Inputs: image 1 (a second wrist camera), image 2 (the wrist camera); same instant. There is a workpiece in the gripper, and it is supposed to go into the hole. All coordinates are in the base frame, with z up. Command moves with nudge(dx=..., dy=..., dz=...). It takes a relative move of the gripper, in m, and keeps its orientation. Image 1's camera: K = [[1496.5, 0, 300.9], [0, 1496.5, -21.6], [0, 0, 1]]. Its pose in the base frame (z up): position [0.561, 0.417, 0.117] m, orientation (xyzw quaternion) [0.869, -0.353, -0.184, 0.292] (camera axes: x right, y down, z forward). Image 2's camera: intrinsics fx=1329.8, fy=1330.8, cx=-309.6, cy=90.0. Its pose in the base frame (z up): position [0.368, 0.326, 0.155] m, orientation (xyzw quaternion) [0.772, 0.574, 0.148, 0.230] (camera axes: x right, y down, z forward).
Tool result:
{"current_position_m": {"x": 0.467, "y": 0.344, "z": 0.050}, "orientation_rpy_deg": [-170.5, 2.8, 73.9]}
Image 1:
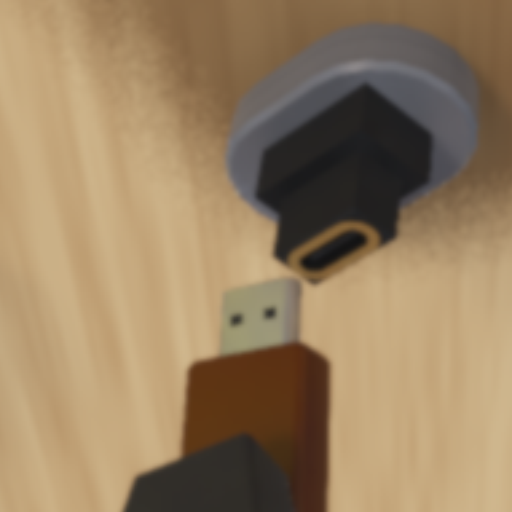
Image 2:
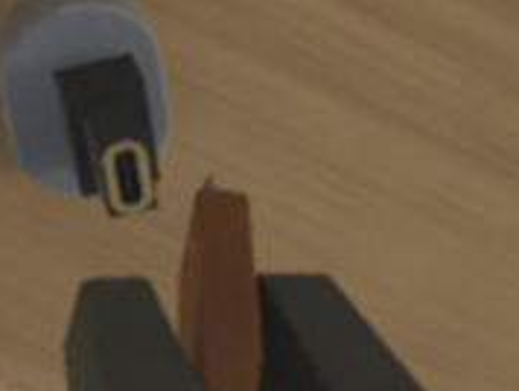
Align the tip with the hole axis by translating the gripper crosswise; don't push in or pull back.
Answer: nudge(dx=0.001, dy=-0.007, dz=0.000)
